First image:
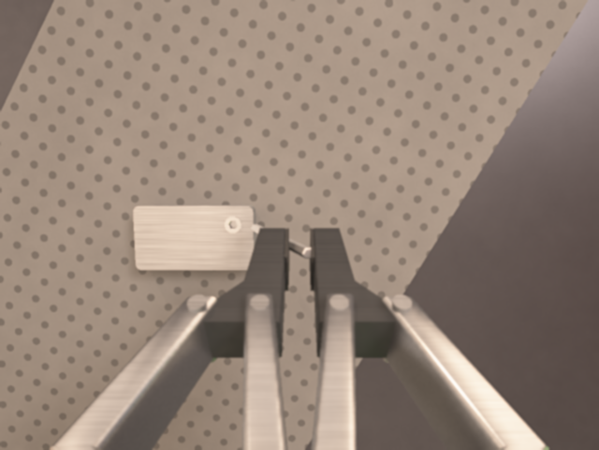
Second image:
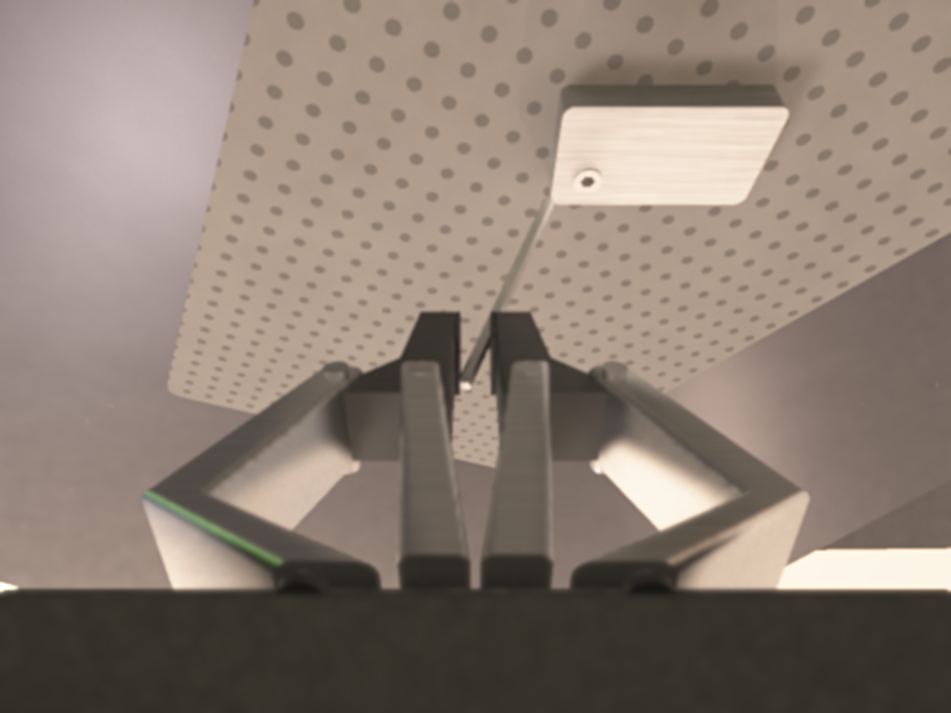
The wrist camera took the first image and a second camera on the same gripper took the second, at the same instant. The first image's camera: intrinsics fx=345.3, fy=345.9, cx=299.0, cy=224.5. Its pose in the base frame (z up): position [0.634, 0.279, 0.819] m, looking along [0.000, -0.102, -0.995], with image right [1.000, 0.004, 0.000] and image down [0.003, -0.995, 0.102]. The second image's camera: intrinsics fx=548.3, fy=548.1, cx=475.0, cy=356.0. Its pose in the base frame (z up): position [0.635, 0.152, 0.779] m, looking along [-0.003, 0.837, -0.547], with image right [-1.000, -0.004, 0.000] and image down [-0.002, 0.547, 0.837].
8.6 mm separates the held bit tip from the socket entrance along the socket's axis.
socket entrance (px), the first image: (232, 224)
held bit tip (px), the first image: (254, 227)
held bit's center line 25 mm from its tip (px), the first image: (269, 234)
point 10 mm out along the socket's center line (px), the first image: (228, 227)
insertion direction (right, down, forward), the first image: [0.00, -0.10, 0.99]
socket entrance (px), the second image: (587, 182)
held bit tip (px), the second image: (549, 200)
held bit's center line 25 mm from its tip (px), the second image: (522, 259)
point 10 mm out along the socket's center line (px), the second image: (591, 205)
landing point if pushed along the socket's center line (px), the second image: (547, 181)
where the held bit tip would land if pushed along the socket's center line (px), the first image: (257, 225)
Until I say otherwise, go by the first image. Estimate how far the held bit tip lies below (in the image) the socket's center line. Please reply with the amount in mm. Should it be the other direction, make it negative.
+0.4
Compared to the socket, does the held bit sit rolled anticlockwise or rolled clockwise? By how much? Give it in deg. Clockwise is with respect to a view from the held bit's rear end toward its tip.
Can't tell exactly from this view: somewhere between 13° clockwise and 21° anticlockwise. I'd look again from closer, or from another side.
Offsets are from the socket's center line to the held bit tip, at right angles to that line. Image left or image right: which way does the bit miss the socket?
Image right
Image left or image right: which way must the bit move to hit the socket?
Image left
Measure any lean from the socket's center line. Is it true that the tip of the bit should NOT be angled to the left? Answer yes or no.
yes
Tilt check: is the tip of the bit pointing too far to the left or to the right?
left
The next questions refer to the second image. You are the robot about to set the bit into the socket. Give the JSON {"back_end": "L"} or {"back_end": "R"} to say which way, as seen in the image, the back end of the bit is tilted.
{"back_end": "L"}
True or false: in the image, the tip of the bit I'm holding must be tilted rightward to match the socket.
False
